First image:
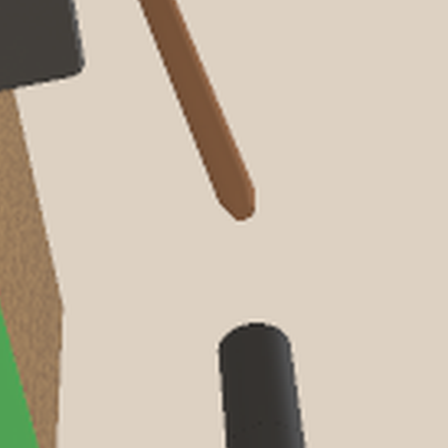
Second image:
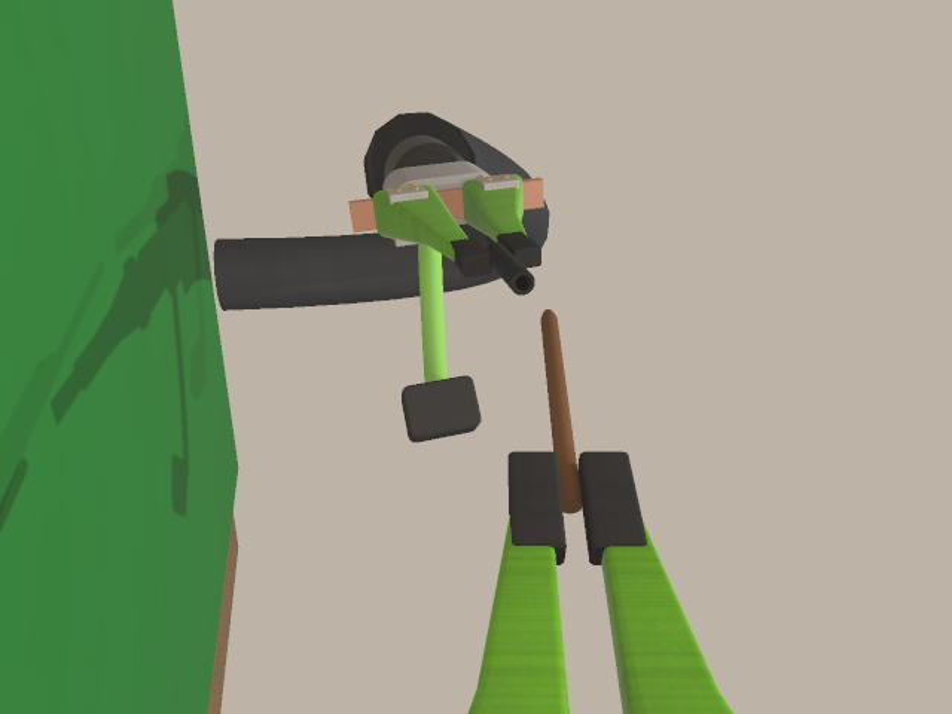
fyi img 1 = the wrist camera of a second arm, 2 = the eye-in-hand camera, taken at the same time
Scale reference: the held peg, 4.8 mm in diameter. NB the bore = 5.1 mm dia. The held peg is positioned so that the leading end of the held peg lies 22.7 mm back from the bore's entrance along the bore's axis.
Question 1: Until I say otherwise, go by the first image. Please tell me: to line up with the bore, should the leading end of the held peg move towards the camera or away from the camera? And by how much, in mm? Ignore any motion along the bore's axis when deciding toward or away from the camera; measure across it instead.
Away, 1.3 mm
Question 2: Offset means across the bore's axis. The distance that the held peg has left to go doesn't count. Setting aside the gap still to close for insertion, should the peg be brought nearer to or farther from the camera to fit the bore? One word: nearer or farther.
farther
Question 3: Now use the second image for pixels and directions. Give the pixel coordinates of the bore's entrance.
x=522, y=283
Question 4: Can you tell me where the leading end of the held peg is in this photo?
x=548, y=313
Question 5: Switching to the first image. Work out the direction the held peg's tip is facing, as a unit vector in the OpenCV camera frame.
[0.26, 0.80, -0.55]
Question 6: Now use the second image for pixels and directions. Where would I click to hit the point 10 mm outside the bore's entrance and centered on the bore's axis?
x=532, y=294
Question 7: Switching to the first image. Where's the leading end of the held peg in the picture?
x=244, y=213
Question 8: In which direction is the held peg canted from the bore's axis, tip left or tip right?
Right
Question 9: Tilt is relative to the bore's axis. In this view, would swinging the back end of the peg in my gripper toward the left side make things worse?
Yes
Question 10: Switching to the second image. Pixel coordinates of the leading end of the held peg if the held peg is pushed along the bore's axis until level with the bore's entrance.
x=524, y=287
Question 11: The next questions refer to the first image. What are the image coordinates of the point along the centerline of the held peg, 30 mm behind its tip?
x=174, y=41
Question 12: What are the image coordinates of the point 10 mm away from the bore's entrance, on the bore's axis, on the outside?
x=247, y=290
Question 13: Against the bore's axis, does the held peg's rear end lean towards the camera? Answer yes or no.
Yes
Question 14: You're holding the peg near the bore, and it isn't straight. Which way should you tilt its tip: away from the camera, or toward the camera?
toward
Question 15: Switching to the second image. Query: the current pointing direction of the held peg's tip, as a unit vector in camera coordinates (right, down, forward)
[0.01, -0.66, 0.75]
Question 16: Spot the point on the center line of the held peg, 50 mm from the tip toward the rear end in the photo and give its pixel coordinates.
x=563, y=447
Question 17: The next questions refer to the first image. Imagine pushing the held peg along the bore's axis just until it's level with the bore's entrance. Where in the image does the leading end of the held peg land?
x=259, y=340
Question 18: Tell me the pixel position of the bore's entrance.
x=254, y=349
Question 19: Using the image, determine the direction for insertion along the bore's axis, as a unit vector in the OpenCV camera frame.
[0.00, 0.66, -0.75]
